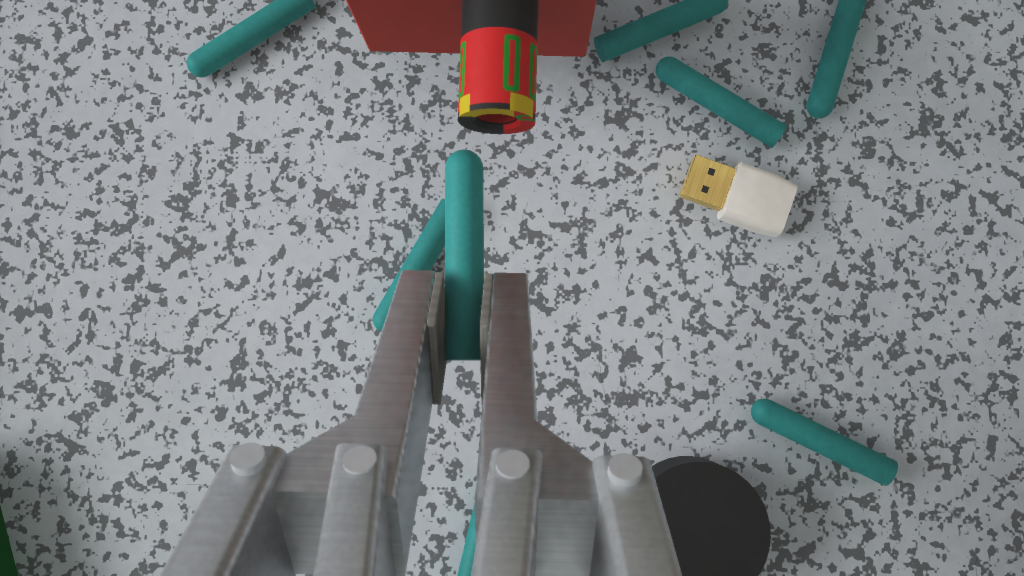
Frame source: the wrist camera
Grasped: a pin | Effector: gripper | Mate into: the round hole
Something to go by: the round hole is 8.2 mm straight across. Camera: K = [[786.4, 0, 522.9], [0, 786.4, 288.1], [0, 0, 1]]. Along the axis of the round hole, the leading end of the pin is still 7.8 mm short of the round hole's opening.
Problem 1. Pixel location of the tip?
[464, 150]
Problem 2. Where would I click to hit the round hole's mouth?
[496, 122]
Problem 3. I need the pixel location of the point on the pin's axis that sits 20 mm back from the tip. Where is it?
[464, 253]
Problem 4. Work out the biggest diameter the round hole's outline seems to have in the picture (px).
40
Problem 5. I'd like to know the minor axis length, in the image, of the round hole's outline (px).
13
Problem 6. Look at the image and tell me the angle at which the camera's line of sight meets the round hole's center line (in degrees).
71
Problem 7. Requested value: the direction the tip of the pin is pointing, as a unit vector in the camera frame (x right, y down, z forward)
[-0.01, -0.99, 0.12]
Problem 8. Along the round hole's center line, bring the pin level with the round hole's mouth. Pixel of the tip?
[465, 111]
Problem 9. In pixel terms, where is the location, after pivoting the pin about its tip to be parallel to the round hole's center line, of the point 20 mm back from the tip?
[460, 253]
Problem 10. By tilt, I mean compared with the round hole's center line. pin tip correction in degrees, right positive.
2
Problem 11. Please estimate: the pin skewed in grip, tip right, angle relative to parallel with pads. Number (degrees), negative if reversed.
-2
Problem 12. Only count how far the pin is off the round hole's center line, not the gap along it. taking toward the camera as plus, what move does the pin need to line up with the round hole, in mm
-5.5 mm
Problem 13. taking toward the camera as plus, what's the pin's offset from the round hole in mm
+5.5 mm
